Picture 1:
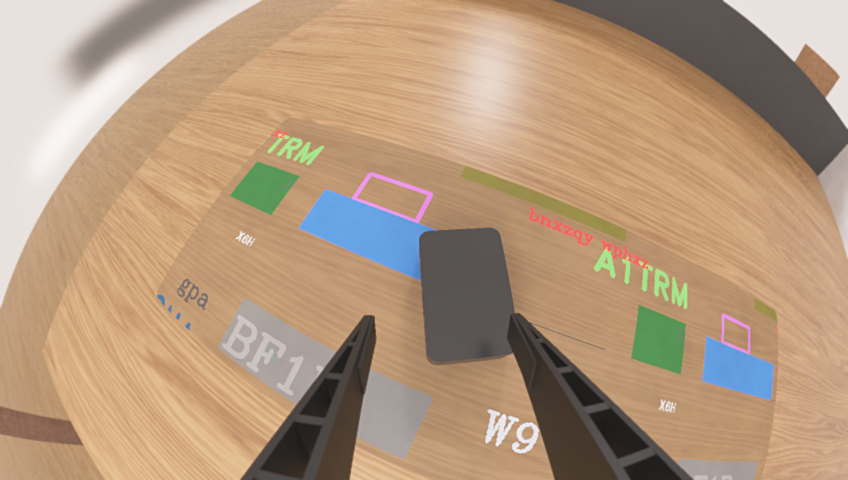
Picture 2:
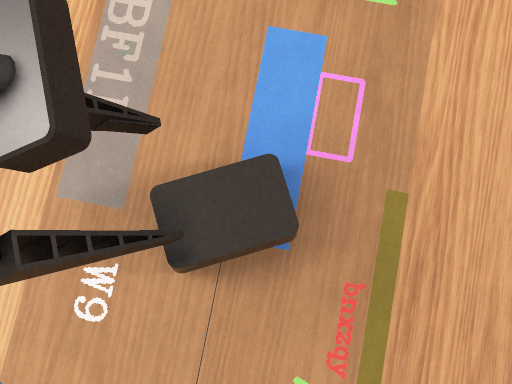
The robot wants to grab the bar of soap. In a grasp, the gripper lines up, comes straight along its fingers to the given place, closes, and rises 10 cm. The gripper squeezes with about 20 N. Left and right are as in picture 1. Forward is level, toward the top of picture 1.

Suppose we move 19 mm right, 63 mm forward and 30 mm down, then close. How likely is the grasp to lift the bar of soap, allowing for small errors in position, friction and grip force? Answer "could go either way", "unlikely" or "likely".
could go either way

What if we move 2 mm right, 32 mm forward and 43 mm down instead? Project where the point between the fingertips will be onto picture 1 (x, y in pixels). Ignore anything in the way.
[440, 292]

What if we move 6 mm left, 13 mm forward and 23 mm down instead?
[428, 313]
